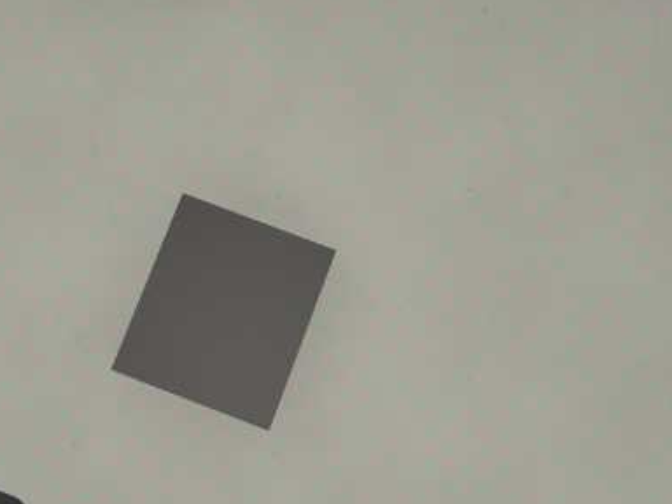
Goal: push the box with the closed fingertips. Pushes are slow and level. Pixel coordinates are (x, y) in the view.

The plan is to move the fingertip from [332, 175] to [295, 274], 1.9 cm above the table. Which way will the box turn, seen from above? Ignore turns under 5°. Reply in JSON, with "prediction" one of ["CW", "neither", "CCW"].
{"prediction": "CW"}
